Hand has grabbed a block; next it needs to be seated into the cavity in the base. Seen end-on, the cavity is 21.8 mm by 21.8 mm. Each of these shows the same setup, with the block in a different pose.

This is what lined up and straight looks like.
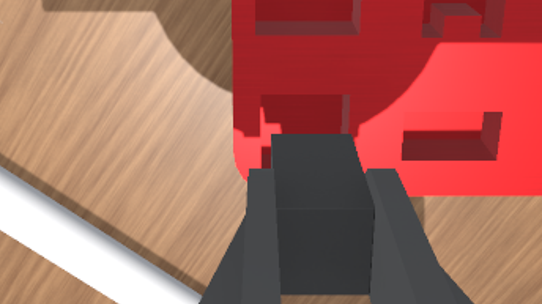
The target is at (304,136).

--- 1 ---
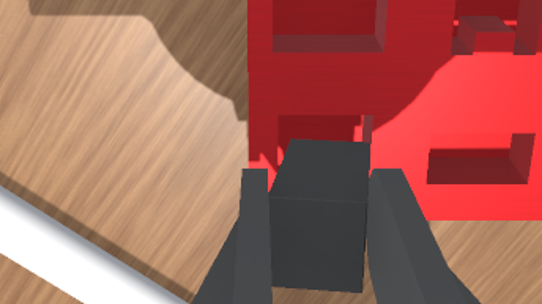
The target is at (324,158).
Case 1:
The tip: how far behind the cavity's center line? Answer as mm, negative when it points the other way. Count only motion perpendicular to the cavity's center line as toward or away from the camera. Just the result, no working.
1
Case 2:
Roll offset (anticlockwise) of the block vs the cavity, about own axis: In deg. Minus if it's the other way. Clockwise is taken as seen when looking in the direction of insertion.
0.0
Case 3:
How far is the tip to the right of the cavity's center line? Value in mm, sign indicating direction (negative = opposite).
0
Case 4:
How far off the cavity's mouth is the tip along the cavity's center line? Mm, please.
10 mm

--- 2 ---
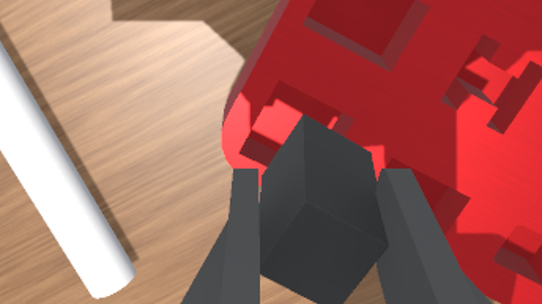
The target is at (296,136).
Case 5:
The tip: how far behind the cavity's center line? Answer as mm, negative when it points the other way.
-2
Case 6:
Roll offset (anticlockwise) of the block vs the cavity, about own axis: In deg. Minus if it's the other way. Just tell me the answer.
-2.6
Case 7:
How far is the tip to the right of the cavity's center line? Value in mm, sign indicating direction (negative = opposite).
4
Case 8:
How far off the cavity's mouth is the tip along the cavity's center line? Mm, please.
26 mm

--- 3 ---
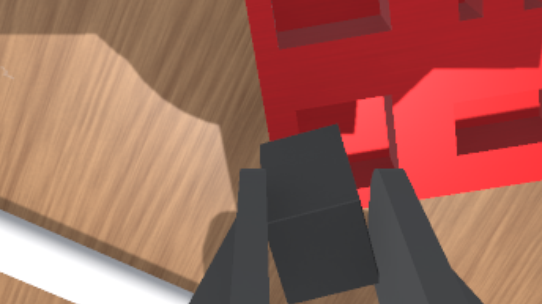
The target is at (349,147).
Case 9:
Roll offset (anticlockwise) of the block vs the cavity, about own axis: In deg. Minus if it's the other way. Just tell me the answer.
6.0
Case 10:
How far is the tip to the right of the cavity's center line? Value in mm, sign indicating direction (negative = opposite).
-10
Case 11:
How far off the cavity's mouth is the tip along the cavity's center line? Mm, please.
7 mm

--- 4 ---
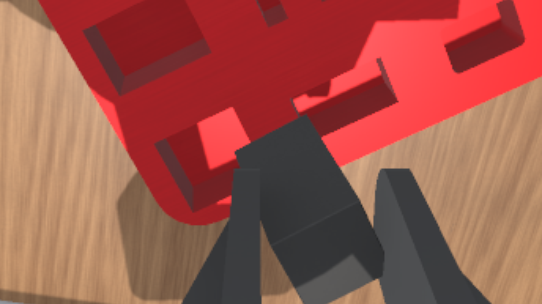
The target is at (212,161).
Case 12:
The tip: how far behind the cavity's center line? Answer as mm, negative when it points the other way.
-7
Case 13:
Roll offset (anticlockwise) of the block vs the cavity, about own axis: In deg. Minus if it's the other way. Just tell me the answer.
0.9
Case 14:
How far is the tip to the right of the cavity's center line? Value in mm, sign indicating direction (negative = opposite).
17
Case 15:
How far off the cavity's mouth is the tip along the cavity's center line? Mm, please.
25 mm

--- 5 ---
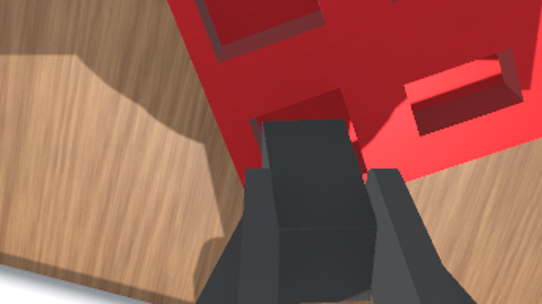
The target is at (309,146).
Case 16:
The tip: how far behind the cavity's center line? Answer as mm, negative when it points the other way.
-1
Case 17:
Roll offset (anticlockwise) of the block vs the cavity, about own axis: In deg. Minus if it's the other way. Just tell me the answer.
-20.2
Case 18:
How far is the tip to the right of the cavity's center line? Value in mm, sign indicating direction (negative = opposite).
-2
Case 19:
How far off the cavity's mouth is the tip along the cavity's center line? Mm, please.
7 mm

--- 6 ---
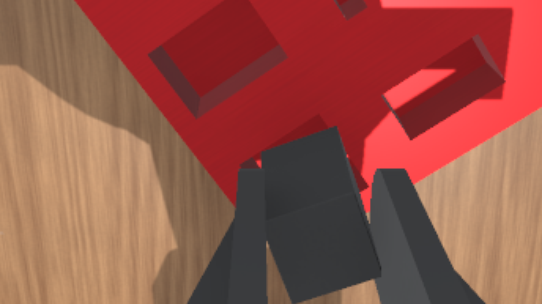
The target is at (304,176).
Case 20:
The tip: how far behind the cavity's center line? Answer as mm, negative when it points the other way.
-2
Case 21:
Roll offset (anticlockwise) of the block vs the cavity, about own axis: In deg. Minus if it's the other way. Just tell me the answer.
-14.3
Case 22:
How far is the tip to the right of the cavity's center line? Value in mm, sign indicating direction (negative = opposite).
2
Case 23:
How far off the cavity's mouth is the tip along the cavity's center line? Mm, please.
5 mm

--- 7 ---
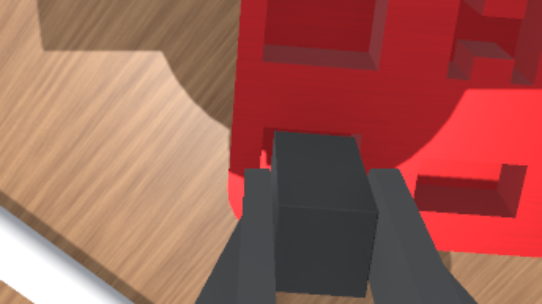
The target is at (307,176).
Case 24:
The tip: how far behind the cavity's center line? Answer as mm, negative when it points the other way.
-1
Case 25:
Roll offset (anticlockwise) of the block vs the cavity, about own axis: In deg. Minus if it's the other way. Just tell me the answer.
0.0
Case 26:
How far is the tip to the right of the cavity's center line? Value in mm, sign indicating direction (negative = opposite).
1
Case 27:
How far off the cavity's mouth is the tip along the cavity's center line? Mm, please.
0 mm
